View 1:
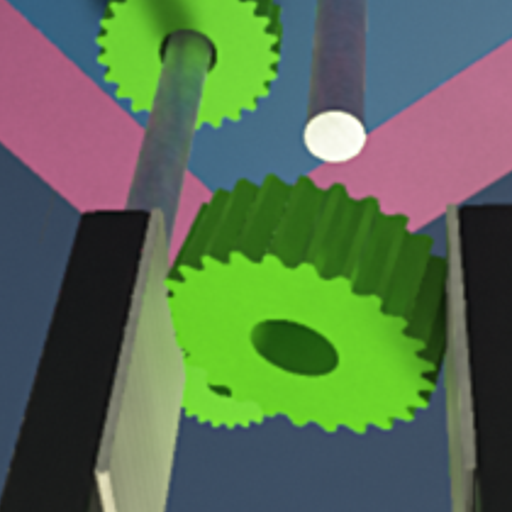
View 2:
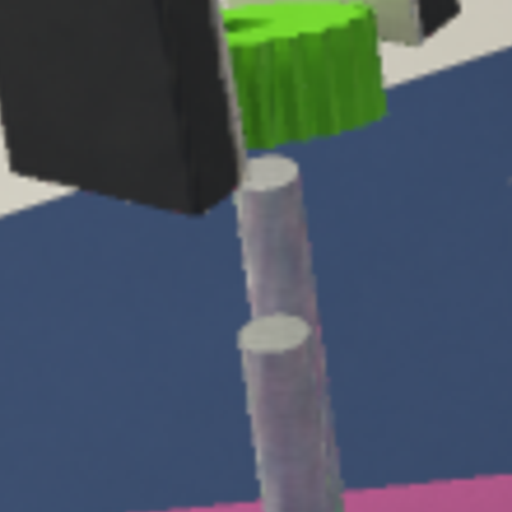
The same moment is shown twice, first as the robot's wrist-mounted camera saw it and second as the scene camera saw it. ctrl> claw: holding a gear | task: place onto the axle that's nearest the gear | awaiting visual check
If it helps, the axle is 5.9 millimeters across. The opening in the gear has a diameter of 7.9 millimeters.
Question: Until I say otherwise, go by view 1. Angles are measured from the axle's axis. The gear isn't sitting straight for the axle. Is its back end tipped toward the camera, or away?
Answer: Away
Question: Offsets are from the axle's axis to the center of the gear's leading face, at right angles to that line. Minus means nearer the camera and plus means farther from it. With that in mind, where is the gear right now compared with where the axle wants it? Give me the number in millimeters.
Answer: +0.9 mm
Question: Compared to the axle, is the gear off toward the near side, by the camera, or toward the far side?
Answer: Toward the far side, 0.9 mm.
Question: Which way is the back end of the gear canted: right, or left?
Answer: It's canted left.
